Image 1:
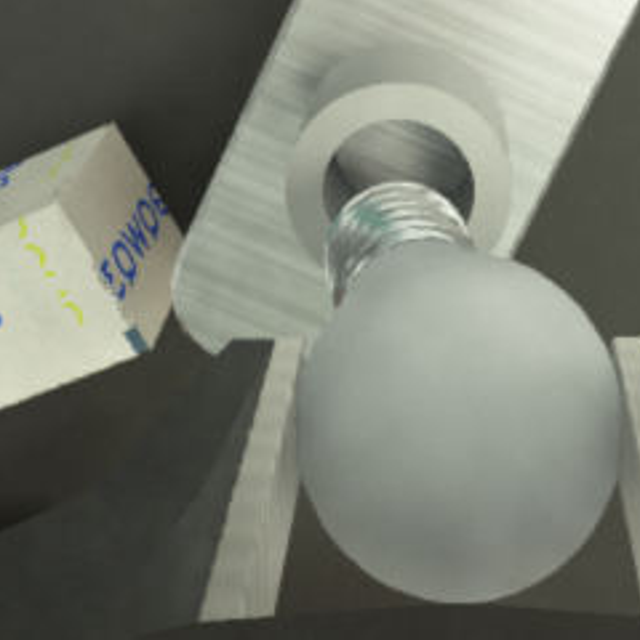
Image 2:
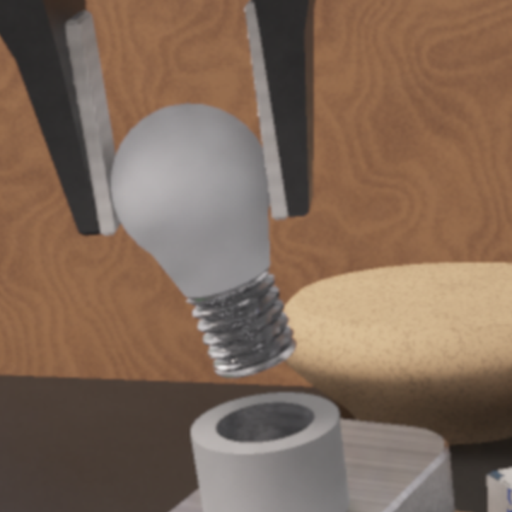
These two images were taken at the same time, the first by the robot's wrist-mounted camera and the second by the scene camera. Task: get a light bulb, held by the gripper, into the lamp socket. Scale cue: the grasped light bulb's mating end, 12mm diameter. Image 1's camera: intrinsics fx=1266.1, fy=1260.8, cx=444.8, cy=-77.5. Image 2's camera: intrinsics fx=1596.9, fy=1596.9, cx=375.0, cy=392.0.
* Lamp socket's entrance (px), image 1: [398, 191]
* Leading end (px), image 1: [394, 245]
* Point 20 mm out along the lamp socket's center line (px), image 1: [386, 299]
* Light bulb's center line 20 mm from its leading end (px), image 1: [443, 376]
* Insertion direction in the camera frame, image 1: [0.01, -0.19, 0.98]
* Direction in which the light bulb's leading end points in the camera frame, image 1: [-0.20, -0.19, 0.96]
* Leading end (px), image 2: [257, 359]
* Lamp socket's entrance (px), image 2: [265, 422]
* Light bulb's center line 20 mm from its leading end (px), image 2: [205, 221]
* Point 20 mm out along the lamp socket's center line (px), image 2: [245, 281]
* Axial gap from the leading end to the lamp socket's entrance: 8.7 mm
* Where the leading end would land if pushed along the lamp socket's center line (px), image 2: [265, 418]
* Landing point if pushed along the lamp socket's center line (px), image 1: [399, 203]
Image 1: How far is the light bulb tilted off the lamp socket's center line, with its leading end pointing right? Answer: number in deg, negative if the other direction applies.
-12.1
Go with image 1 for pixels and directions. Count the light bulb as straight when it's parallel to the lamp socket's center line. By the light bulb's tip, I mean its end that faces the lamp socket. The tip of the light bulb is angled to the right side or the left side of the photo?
It is angled to the left side.
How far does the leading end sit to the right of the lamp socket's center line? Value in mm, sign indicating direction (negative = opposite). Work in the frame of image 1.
+0.1
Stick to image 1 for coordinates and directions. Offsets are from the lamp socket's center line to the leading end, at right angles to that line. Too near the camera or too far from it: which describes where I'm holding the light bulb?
Too far from it.
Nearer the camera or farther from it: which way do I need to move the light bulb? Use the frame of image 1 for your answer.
Nearer the camera.
